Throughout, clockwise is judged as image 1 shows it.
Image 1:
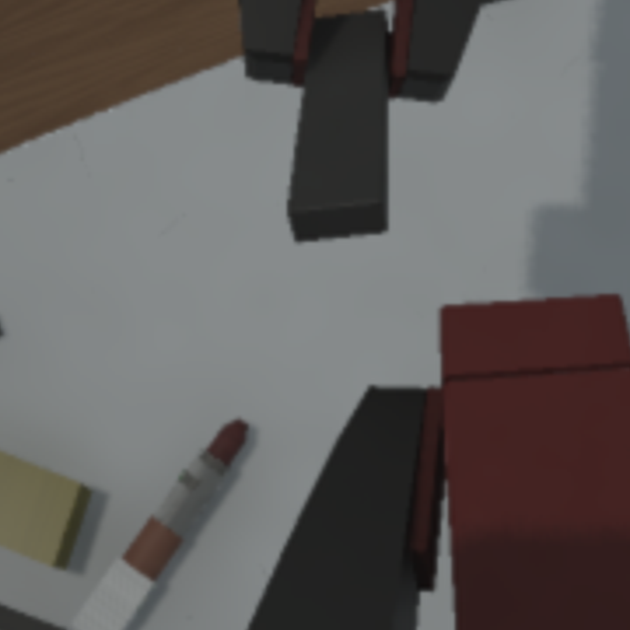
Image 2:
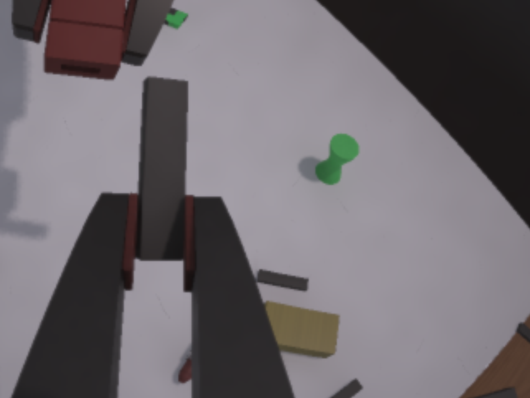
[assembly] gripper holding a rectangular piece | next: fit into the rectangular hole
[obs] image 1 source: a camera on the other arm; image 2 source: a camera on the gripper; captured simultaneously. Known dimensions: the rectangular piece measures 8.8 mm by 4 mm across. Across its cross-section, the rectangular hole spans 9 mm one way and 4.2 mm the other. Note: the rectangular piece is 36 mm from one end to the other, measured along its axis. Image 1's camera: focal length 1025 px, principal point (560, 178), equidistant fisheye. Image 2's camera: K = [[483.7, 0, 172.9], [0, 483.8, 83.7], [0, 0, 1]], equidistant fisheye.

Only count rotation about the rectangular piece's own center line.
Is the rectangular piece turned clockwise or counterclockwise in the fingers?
Counterclockwise
